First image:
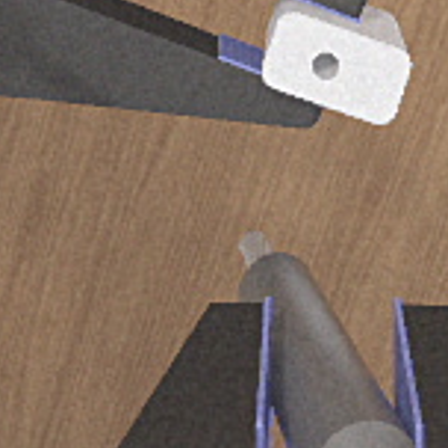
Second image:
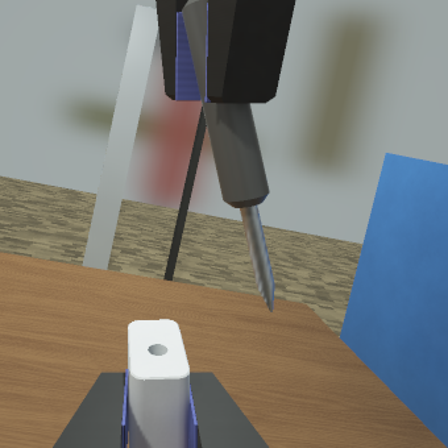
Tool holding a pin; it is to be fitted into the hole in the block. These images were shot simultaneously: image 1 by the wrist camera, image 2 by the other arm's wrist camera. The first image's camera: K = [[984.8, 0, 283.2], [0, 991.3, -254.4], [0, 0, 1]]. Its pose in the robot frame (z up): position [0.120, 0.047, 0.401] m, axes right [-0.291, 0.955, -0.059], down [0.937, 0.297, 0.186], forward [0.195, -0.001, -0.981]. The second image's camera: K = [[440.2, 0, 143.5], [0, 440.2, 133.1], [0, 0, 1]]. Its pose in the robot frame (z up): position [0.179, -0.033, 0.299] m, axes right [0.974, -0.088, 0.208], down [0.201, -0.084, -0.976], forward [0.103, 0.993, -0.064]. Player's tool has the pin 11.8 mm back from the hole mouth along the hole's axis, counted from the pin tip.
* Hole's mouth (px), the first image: (325, 66)
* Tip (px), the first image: (247, 232)
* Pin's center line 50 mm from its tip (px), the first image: (310, 366)
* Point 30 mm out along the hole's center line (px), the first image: (330, 129)
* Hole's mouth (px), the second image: (157, 349)
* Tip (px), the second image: (271, 311)
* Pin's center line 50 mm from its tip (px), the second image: (226, 107)
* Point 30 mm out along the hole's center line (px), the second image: (159, 232)
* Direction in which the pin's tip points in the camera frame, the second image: [0.21, 0.98, -0.02]
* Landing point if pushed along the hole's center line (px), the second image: (269, 358)
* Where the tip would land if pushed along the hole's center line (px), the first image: (251, 200)
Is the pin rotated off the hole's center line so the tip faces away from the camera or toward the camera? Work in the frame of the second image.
Toward
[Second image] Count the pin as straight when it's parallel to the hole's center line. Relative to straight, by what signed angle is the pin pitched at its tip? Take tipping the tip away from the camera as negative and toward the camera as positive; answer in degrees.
+5.2°
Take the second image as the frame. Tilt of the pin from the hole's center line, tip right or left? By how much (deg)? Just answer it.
Right, 13.6 degrees
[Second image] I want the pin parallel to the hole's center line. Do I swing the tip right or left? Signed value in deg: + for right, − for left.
-13.6
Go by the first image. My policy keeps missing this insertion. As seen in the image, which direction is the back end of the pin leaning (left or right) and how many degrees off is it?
Right, 11.1 degrees
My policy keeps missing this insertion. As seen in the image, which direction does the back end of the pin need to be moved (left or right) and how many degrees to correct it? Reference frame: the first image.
Left, 11.1 degrees
